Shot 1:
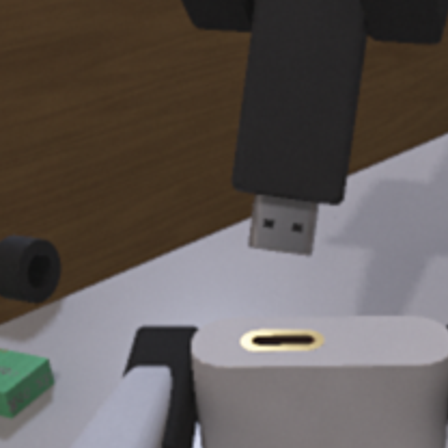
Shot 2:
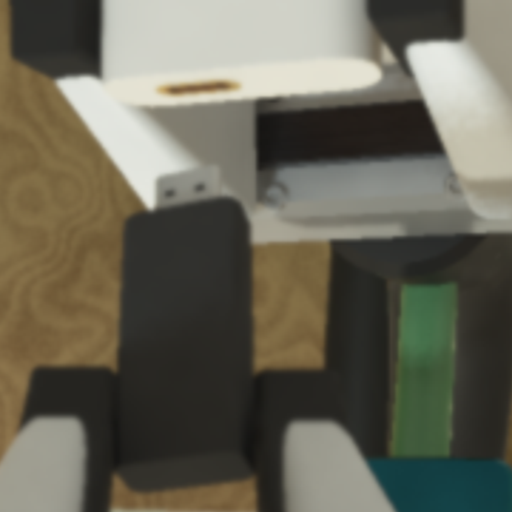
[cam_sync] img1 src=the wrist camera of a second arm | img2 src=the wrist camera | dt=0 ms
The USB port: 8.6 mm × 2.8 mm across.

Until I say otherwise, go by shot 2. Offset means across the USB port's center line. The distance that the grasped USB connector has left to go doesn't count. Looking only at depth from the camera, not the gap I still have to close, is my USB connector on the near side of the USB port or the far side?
It's on the near side.
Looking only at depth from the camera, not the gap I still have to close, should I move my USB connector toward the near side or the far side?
Toward the far side.
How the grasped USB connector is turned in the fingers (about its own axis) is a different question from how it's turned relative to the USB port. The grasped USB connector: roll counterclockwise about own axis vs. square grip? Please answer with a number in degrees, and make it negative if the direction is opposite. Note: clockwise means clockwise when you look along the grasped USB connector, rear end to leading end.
18.4
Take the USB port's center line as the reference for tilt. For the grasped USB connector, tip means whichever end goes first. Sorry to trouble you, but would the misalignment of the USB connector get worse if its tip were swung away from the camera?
Yes
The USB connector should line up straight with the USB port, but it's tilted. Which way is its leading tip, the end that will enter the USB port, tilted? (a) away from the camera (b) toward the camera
a
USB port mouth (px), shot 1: (282, 340)
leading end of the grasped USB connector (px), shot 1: (279, 252)
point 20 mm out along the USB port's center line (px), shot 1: (277, 197)
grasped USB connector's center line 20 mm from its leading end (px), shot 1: (301, 93)
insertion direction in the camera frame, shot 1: [0.01, 0.86, 0.51]
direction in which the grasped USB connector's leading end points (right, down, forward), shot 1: [-0.14, 0.99, 0.08]
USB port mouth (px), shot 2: (198, 87)
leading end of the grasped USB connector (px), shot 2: (188, 175)
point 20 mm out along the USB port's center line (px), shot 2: (196, 250)
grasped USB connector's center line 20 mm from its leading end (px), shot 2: (186, 315)
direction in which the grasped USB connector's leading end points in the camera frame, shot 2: [0.01, -0.86, 0.50]
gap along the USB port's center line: 11.4 mm
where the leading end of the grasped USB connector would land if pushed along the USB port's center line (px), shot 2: (189, 81)
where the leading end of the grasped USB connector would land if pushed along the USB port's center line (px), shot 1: (282, 329)
